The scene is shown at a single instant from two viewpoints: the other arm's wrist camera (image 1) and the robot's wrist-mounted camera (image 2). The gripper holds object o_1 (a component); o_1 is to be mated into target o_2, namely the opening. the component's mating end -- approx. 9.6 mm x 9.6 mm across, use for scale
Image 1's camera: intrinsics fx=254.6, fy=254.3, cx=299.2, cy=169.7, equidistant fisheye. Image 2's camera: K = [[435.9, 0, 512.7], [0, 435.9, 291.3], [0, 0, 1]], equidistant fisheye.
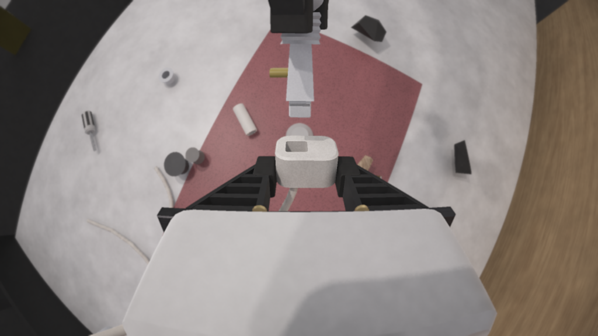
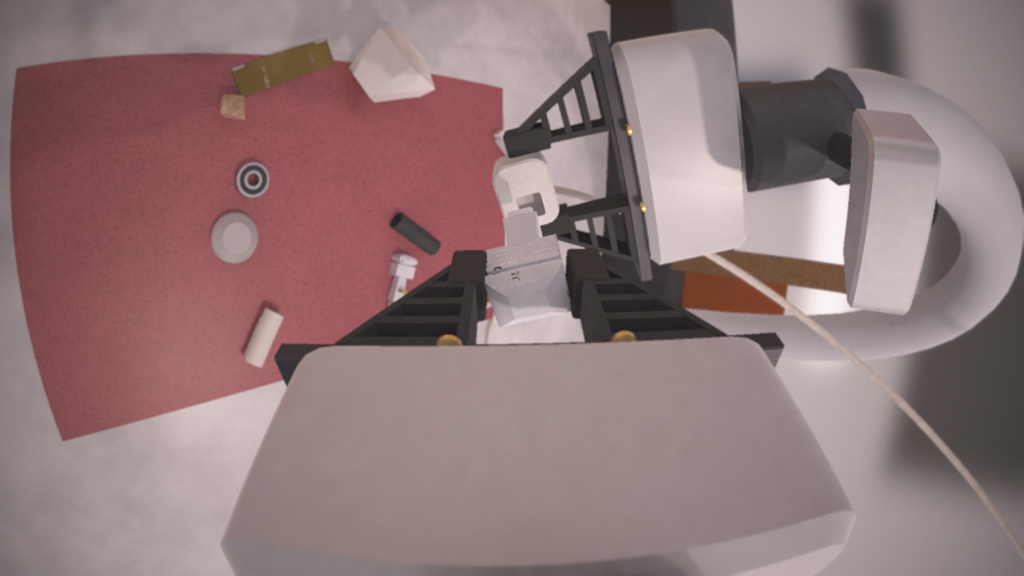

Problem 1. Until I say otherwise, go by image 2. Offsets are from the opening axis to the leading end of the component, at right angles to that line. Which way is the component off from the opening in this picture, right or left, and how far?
Left, 4.0 mm
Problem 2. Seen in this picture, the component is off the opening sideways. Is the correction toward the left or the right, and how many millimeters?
Toward the right, 4.0 mm
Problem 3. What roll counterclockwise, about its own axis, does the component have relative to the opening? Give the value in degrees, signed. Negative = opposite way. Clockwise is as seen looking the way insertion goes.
-2
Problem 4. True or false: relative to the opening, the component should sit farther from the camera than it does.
True
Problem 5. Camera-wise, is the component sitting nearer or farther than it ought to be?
nearer
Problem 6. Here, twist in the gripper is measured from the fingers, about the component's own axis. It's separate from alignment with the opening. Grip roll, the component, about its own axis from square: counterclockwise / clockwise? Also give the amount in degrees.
14° counterclockwise
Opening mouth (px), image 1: (296, 146)
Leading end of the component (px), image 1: (300, 113)
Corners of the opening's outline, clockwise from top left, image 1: (285, 141), (307, 141), (307, 151), (285, 151)
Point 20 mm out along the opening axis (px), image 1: (296, 106)
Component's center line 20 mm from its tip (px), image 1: (300, 71)
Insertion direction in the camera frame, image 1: [-0.01, 0.83, 0.56]
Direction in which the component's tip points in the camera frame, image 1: [-0.01, 0.83, 0.56]
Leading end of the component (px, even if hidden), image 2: (522, 220)
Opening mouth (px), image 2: (530, 206)
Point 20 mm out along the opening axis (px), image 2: (533, 226)
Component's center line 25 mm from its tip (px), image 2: (525, 250)
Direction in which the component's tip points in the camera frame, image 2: [-0.02, -0.55, 0.84]
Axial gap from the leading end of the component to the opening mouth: 15.2 mm
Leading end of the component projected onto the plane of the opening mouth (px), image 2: (521, 205)
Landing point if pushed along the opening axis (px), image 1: (299, 142)
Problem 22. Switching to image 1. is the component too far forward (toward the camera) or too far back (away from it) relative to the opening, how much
too far back, 3.8 mm
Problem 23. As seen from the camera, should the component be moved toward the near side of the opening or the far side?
near
